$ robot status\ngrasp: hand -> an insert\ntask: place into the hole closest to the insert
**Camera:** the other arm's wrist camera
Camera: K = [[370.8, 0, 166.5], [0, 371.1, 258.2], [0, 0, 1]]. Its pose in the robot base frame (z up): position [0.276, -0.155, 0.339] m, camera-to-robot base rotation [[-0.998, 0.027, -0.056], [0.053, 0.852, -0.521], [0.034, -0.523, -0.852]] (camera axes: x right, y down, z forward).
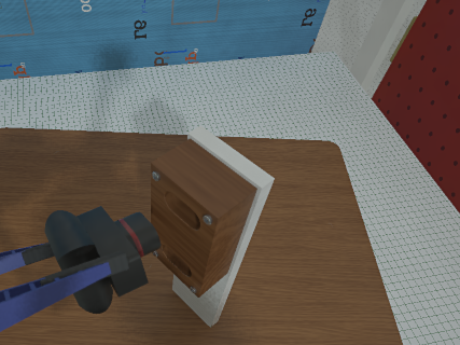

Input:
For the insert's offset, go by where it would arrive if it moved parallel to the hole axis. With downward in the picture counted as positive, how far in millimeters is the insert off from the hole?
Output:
-1.9 mm
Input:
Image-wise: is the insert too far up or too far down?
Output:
Too far up
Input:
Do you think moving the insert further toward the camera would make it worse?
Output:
Yes
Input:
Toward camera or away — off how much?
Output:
4.9 mm toward the camera.
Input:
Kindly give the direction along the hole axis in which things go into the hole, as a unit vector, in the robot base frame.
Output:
[-0.77, -0.63, 0.00]
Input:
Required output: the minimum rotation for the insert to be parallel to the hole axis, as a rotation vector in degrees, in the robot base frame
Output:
[2, -2, 14]
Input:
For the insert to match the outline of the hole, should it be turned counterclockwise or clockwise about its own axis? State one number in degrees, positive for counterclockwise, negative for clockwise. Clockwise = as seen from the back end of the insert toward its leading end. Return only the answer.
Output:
-24.6
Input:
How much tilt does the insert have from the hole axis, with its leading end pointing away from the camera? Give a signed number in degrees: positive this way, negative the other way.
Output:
-9.1
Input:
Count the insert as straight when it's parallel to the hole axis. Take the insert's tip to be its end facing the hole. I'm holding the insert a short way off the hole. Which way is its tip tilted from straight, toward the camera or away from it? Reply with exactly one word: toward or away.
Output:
toward
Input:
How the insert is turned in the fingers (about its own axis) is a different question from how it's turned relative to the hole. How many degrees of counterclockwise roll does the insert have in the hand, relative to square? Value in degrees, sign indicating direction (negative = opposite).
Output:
-17.2
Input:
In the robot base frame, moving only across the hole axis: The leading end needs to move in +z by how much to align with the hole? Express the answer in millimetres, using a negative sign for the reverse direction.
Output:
-5.2
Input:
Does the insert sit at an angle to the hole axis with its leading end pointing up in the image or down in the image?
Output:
down
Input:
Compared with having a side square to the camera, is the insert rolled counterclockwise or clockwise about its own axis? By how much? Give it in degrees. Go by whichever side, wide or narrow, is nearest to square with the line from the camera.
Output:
clockwise, 33.0°
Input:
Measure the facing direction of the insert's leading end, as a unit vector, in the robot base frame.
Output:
[-0.90, -0.43, 0.05]
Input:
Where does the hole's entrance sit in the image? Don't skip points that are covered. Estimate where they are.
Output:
[181, 210]
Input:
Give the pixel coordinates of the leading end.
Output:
[149, 229]
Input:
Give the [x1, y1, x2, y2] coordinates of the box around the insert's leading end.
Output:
[138, 212, 160, 247]
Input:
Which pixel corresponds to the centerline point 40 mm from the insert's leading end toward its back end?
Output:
[77, 261]
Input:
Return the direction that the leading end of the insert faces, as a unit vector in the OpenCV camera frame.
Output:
[0.88, -0.41, 0.24]
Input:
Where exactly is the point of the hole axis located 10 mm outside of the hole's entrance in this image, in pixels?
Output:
[168, 220]
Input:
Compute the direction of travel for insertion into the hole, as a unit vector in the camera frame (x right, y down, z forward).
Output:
[0.74, -0.56, 0.37]
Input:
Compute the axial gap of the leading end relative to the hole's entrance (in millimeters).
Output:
24.2 mm
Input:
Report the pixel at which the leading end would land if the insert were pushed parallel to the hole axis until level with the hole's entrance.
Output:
[183, 205]
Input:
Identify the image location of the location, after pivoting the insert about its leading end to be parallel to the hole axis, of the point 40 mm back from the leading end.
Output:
[86, 274]
